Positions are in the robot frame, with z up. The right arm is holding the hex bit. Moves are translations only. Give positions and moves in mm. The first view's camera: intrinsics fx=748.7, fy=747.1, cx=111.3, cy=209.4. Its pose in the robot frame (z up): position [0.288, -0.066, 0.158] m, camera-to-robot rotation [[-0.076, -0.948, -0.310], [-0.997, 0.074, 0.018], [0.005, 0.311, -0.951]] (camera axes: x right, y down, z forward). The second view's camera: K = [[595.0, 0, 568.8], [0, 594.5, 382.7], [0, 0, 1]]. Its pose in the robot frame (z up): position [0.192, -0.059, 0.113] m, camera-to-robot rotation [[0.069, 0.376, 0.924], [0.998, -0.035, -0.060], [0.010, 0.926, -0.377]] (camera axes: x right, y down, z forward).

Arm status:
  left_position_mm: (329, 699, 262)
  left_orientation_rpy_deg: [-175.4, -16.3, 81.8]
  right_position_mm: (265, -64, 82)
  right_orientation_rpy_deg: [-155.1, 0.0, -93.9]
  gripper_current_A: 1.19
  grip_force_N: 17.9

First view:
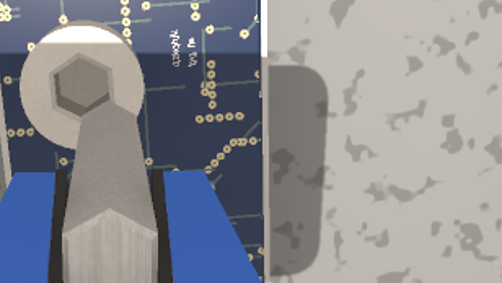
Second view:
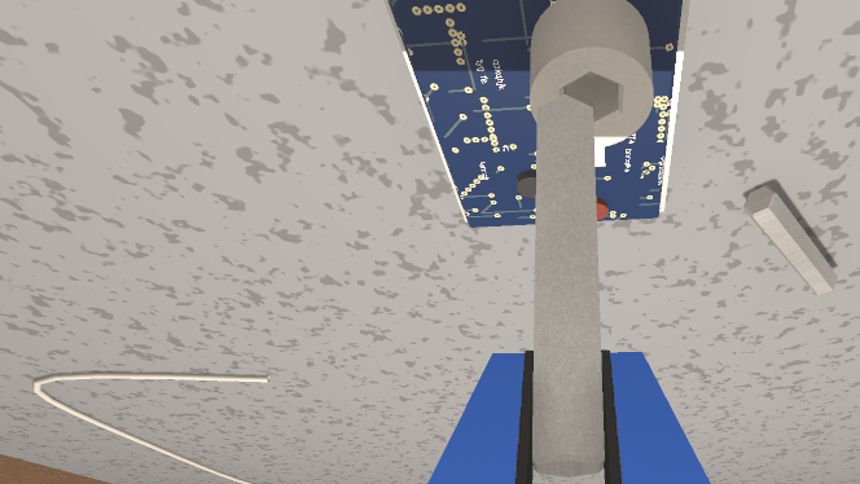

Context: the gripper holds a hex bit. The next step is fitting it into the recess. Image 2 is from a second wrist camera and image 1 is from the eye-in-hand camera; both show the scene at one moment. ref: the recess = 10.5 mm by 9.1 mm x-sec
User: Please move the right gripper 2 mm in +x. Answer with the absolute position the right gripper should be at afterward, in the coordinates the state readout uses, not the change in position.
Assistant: (267, -64, 82)
